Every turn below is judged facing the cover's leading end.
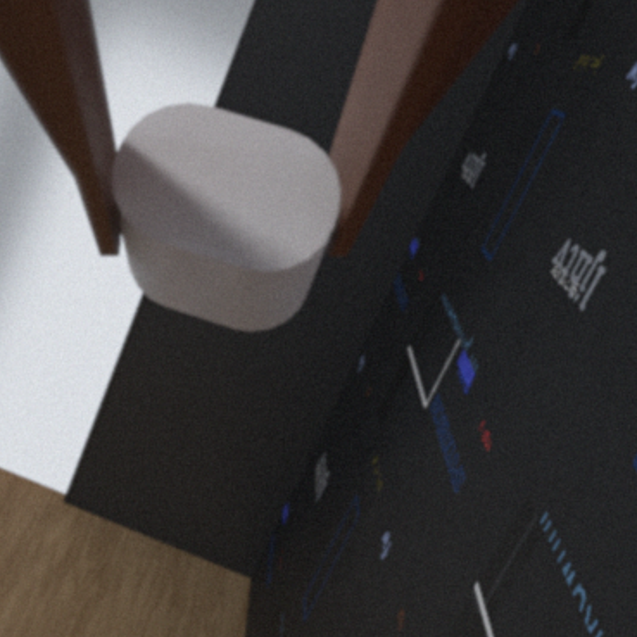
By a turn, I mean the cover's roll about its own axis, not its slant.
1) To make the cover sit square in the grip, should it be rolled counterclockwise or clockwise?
clockwise
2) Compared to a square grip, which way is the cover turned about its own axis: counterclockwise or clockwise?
counterclockwise
